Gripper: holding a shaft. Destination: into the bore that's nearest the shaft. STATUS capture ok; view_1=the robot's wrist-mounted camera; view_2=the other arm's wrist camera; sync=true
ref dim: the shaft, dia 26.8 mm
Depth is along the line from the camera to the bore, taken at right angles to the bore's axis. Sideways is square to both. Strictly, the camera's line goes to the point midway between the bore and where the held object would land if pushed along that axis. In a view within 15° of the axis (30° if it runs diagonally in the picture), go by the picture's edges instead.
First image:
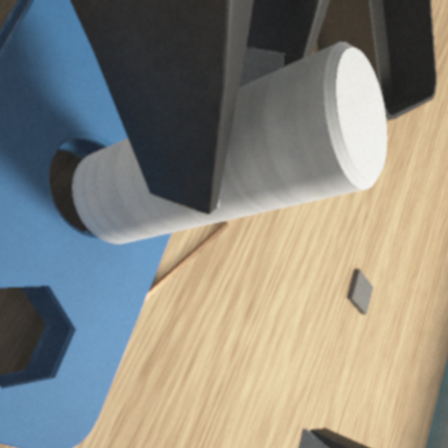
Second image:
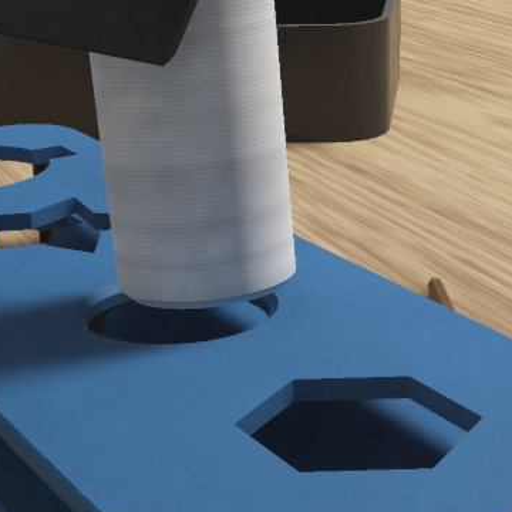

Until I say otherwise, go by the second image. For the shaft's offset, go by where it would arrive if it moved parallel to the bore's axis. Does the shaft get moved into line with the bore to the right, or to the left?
left
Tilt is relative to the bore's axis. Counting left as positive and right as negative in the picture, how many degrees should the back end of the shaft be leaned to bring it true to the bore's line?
-3°
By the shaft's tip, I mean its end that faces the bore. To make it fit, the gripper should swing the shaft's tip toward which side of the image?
Left
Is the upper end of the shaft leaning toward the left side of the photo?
Yes
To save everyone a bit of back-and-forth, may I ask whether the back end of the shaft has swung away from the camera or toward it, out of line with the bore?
Away
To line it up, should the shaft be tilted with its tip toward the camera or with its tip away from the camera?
Tilt it 4° with its tip away from the camera.
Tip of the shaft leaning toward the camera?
Yes
